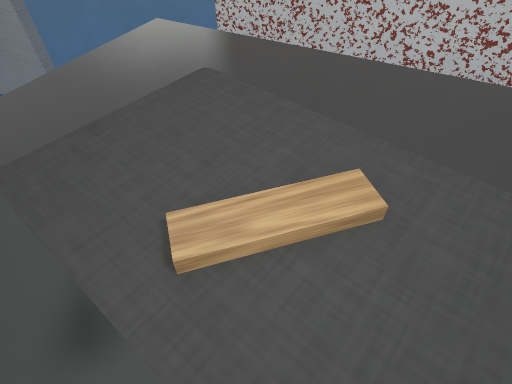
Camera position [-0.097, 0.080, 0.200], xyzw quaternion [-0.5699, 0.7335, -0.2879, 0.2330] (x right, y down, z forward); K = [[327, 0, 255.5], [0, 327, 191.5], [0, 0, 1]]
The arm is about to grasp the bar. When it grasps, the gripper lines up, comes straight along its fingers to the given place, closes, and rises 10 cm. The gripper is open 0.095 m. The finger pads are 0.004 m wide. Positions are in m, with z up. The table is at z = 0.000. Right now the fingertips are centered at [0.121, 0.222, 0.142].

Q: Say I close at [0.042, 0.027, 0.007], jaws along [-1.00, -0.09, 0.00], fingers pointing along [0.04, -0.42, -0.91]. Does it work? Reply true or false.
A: true
